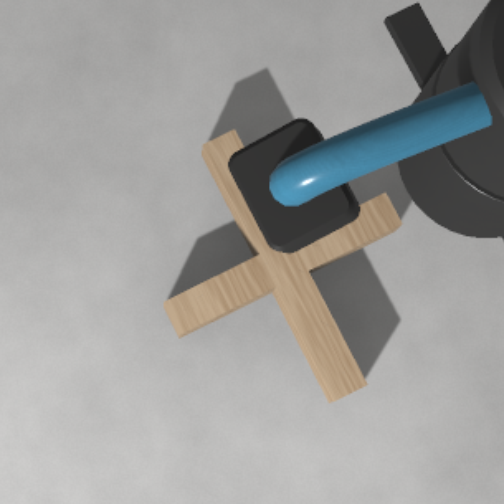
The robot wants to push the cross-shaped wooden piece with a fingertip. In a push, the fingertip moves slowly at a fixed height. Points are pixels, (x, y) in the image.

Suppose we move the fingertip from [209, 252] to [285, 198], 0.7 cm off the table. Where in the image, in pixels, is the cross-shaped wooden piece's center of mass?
[281, 266]

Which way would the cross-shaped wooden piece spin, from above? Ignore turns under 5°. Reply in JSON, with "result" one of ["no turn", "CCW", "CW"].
{"result": "CW"}
